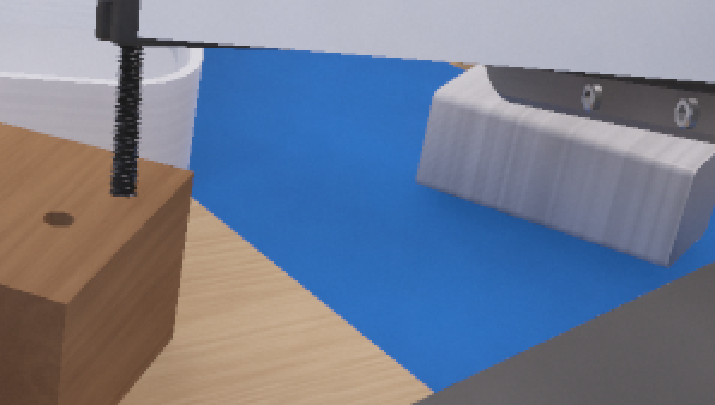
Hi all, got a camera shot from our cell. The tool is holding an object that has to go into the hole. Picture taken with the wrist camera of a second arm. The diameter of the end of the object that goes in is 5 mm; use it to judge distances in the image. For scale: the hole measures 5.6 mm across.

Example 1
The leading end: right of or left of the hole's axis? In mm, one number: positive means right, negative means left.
10.5

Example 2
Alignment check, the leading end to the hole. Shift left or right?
Left

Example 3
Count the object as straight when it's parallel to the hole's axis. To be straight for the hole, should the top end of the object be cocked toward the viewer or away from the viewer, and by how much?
Toward the viewer, 20°

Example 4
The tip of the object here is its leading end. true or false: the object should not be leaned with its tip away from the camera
false

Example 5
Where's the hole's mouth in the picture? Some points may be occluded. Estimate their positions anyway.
[58, 219]

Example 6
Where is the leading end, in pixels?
[123, 195]

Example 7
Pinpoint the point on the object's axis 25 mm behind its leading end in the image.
[131, 48]

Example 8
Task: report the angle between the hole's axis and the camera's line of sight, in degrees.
62°

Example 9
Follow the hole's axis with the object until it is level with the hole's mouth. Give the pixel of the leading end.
[120, 221]
